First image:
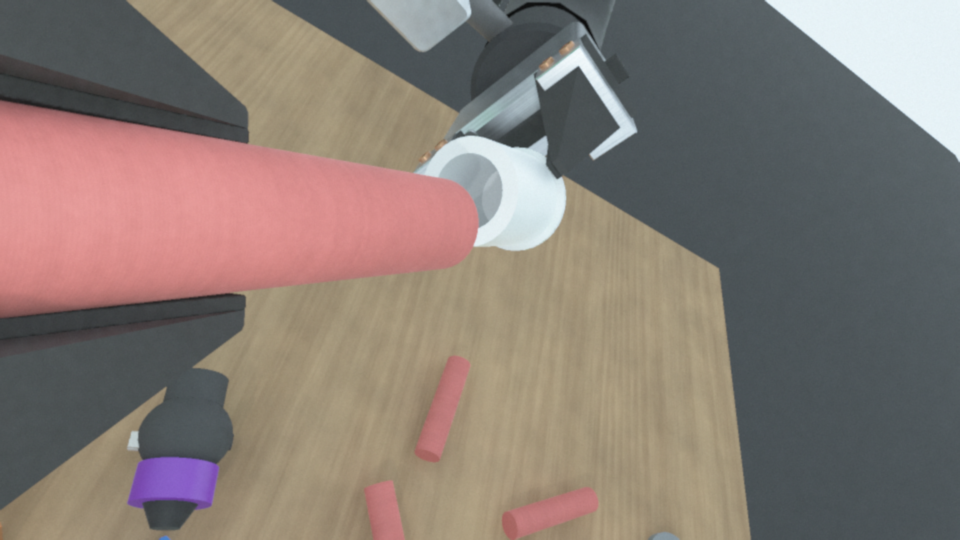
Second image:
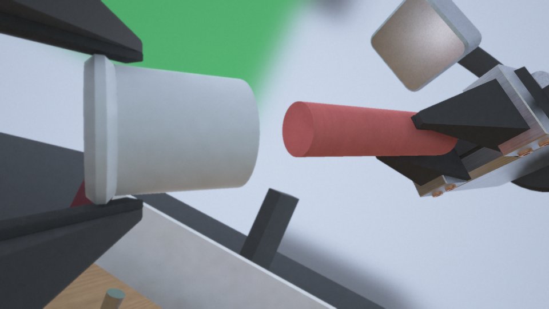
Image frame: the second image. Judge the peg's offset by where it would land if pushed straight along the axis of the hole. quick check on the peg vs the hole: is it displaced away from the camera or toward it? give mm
away from the camera, 11.3 mm
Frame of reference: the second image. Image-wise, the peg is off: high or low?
High
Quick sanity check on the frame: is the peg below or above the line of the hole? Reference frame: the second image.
Above
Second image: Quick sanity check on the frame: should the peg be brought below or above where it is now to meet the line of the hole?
Below
